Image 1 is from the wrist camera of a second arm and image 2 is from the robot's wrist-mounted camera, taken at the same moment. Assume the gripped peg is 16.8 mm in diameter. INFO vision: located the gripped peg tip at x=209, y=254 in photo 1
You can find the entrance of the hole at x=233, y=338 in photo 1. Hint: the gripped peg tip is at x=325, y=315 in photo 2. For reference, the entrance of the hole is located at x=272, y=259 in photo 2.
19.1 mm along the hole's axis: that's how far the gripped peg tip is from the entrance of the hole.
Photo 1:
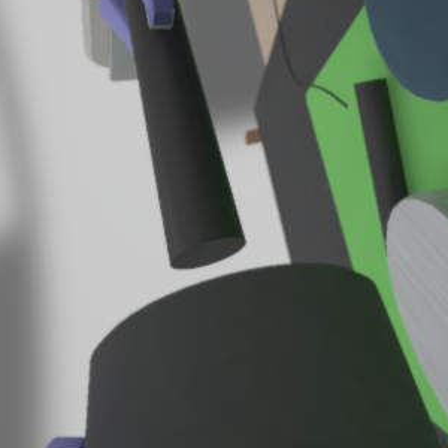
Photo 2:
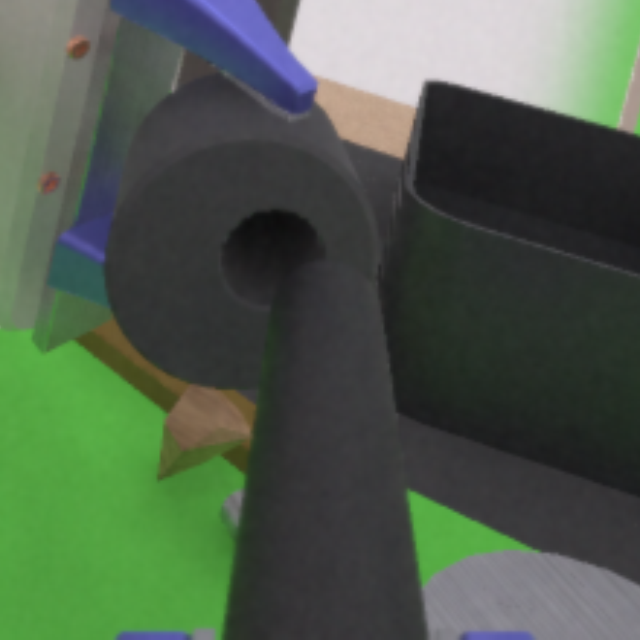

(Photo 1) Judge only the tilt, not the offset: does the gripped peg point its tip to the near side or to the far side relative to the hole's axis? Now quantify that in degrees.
far side, 10°
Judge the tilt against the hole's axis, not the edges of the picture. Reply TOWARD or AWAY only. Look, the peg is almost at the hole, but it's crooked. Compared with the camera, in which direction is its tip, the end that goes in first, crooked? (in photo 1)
AWAY
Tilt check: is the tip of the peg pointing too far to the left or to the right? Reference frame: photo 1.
right
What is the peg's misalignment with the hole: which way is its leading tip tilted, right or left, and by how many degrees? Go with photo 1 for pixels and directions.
Right, 5 degrees
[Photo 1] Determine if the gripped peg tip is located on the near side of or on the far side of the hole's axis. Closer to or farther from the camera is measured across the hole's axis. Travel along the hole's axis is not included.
far side
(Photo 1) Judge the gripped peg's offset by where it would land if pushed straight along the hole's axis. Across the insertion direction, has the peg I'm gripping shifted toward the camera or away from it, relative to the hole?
It has shifted away from the camera.
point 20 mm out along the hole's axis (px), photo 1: x=217, y=234
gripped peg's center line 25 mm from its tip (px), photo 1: x=186, y=155
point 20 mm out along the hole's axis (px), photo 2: x=284, y=328
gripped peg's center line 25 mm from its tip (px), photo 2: x=325, y=410
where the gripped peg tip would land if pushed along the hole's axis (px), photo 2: x=309, y=252
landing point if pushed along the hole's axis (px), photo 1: x=222, y=352
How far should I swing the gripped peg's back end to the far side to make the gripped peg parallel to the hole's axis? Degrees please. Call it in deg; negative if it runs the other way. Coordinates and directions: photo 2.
+9
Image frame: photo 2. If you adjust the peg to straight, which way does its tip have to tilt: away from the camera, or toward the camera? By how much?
Toward the camera, 9 degrees
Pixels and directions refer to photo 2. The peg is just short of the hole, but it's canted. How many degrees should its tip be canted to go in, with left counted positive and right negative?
+7°
